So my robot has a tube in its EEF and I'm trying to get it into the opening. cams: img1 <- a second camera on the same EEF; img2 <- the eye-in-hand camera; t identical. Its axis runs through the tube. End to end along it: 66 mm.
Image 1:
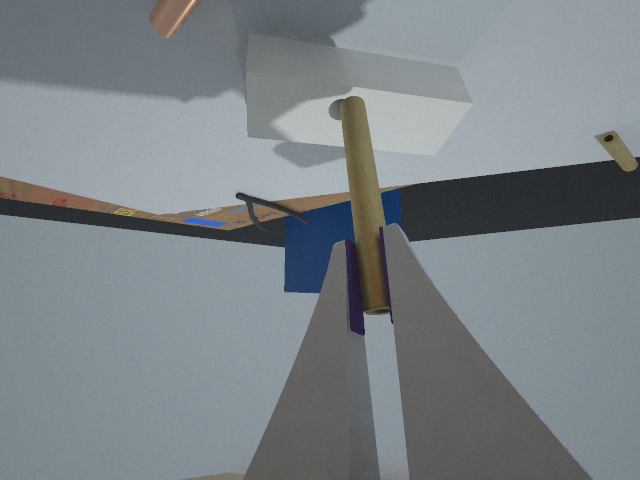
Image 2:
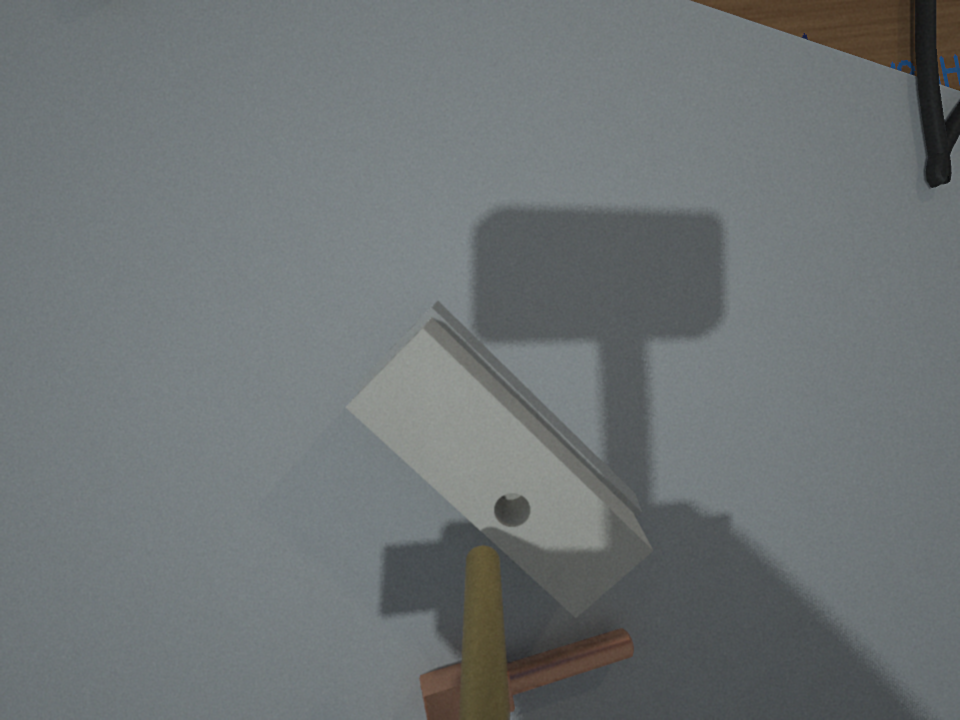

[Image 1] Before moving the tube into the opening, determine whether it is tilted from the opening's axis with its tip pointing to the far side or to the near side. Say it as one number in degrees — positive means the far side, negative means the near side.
0
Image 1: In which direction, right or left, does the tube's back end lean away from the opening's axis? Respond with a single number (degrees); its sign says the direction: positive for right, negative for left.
-1
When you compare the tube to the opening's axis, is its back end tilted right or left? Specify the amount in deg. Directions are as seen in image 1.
left, 1°
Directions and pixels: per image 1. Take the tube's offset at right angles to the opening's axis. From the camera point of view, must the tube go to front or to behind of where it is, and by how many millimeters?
To behind, 9.9 mm
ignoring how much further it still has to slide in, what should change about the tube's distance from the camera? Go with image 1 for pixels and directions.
make it farther
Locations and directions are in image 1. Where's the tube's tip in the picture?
(352, 106)
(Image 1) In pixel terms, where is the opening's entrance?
(341, 109)
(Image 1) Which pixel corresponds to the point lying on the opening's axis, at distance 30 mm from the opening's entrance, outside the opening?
(349, 173)
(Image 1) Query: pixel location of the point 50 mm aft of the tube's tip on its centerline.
(372, 247)
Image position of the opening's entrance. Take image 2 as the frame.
(512, 510)
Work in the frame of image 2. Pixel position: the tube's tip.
(482, 561)
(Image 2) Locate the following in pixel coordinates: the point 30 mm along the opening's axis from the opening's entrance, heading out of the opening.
(518, 576)
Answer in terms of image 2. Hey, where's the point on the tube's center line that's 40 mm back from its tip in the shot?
(484, 686)
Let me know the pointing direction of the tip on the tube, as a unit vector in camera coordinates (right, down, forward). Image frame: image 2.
[-0.01, -0.20, 0.98]
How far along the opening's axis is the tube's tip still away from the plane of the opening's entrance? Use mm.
11.4 mm
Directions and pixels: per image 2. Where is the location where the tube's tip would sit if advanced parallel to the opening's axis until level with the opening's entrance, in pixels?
(483, 537)
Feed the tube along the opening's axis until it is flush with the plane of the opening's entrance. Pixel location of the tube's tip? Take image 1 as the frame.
(348, 83)
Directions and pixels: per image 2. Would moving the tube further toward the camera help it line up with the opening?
Yes
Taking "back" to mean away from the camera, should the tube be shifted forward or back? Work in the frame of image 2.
forward
